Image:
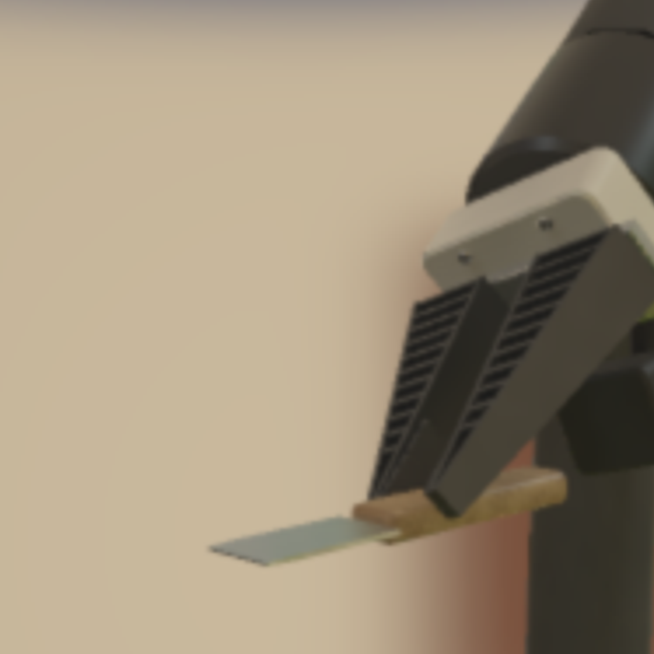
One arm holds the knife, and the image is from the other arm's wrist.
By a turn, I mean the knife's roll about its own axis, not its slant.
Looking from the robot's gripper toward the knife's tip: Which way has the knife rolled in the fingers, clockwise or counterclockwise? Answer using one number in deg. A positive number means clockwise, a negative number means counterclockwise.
-18.8
